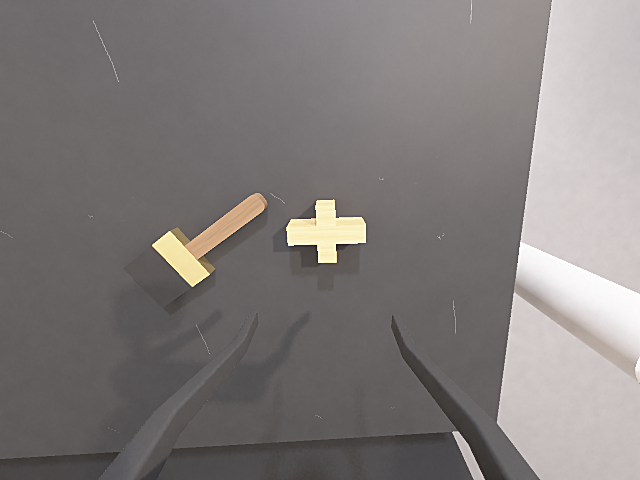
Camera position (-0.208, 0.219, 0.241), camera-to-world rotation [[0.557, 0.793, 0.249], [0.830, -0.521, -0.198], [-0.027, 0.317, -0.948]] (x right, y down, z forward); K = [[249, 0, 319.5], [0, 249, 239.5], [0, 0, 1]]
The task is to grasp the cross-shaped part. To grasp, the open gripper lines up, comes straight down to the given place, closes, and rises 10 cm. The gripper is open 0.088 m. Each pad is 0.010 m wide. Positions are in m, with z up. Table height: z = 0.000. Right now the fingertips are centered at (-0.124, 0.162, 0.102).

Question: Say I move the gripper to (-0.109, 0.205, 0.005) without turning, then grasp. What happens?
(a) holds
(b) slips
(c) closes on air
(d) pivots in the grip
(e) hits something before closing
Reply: e

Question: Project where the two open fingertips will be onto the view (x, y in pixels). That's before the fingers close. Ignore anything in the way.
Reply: (325, 249) and (412, 251)

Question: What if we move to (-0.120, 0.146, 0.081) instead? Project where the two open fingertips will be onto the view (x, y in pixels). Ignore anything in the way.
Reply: (252, 313) and (368, 316)

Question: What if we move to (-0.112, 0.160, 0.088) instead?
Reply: (271, 318) and (392, 321)

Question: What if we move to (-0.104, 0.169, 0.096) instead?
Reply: (286, 327) and (412, 330)

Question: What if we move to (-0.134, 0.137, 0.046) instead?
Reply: (245, 283) and (344, 285)

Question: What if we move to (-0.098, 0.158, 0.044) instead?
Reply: (289, 300) and (386, 302)

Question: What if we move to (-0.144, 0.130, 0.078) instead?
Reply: (218, 298) and (333, 300)

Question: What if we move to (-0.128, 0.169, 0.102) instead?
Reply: (262, 308) and (398, 311)

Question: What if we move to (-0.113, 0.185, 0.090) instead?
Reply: (297, 303) and (424, 305)
